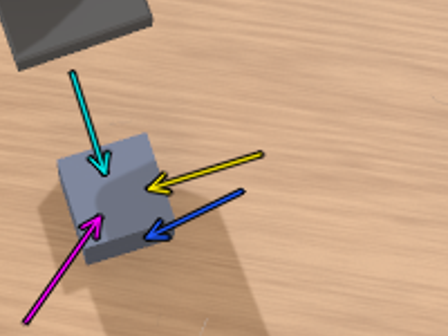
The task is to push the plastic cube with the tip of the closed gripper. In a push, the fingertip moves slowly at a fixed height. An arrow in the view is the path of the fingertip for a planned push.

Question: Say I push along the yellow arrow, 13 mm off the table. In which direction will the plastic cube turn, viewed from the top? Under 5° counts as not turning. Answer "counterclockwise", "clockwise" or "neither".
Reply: neither
